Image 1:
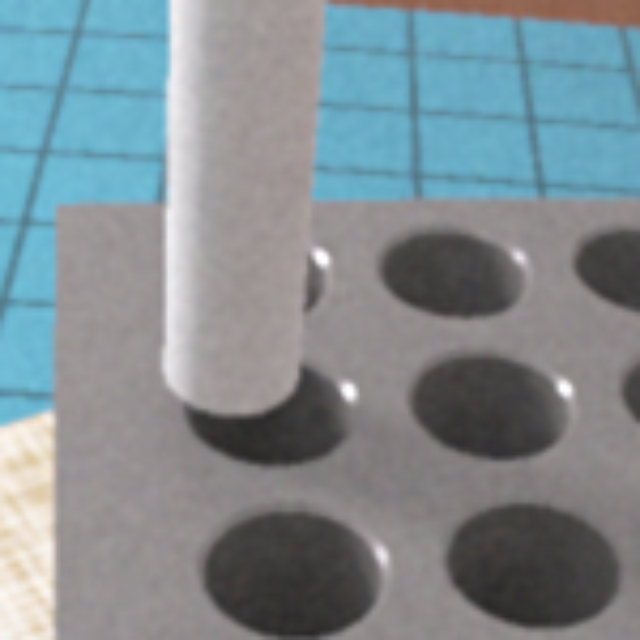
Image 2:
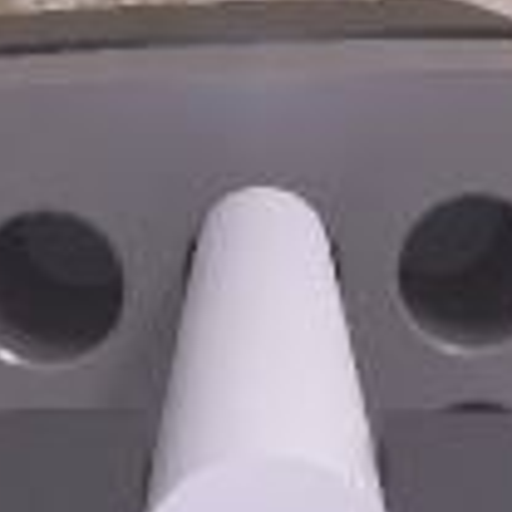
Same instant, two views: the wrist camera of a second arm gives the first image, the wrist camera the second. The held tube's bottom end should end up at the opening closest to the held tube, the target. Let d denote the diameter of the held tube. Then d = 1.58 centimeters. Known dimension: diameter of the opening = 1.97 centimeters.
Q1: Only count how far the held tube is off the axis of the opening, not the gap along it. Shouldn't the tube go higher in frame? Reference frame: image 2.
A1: No
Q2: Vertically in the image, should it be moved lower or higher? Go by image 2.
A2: Lower
